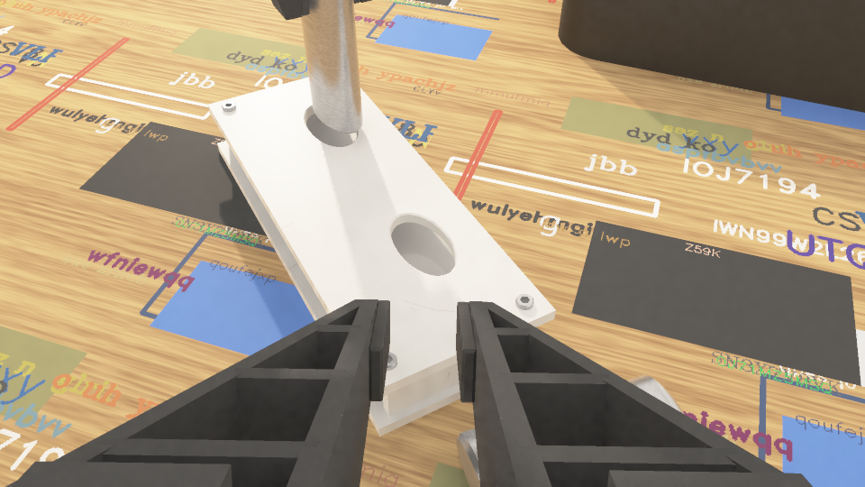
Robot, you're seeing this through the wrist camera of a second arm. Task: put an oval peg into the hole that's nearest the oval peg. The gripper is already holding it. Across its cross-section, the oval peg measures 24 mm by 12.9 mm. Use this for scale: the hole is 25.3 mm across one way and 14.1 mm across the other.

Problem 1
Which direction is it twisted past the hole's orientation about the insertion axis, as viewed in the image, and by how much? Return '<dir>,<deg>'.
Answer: counterclockwise,3
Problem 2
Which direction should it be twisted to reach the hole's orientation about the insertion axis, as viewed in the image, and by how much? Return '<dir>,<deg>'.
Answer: clockwise,3
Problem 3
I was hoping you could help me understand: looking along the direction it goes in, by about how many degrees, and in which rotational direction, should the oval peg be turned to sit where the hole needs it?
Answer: 3° clockwise
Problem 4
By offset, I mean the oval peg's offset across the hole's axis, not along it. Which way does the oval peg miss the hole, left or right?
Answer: right
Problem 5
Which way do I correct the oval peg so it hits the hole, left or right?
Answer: left
